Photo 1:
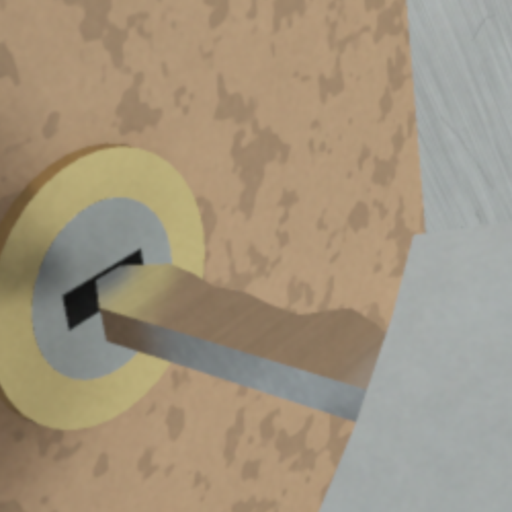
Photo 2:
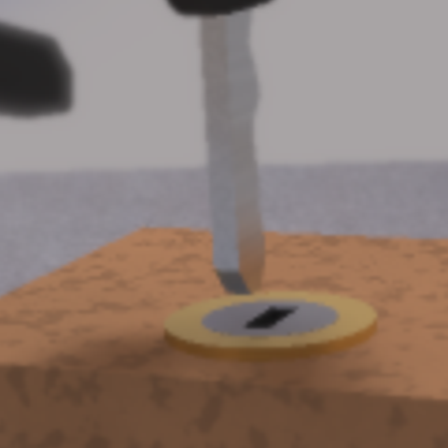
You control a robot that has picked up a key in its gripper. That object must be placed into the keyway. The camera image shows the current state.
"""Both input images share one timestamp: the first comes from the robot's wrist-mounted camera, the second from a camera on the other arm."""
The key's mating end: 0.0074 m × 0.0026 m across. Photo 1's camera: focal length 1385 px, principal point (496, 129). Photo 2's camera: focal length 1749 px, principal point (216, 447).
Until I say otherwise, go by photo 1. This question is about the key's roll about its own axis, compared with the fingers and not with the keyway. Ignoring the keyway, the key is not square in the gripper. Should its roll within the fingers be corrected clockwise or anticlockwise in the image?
Anticlockwise
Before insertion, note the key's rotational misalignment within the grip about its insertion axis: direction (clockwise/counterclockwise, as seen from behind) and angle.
Clockwise, 13°
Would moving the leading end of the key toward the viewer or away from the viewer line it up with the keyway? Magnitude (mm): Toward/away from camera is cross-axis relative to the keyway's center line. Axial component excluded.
Away, 2.7 mm
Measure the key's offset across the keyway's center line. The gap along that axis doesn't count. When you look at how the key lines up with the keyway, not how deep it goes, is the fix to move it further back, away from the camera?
Yes
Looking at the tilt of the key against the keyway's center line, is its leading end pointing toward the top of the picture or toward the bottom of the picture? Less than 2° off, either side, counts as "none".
none
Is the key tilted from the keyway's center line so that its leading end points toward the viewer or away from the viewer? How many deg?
0°
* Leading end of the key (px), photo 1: (111, 289)
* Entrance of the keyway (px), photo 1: (105, 288)
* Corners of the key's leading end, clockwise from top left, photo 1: (96, 280), (119, 266), (125, 298), (102, 313)
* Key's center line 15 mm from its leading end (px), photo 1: (278, 339)
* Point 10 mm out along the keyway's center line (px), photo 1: (209, 320)
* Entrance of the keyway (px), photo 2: (270, 318)
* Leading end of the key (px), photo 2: (243, 291)
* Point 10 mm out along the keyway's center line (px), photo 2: (265, 217)
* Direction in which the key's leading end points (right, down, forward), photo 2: [0.06, 0.94, 0.33]
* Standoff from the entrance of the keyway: 3.1 mm
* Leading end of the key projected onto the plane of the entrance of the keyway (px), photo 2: (245, 322)
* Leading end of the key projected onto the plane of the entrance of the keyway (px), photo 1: (79, 279)
